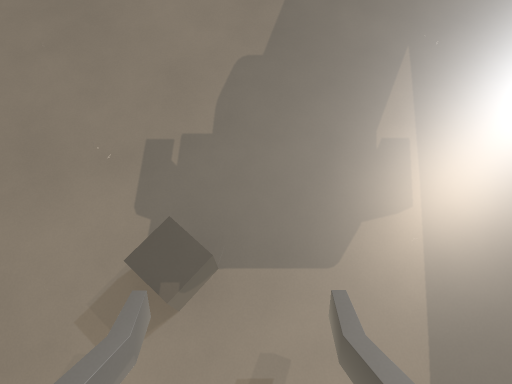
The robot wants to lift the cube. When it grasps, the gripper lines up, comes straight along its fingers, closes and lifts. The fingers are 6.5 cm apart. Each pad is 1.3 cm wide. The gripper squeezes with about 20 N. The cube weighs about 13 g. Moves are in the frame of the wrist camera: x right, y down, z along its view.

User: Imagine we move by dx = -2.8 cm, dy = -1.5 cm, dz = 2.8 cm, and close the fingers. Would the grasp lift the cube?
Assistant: Yes.
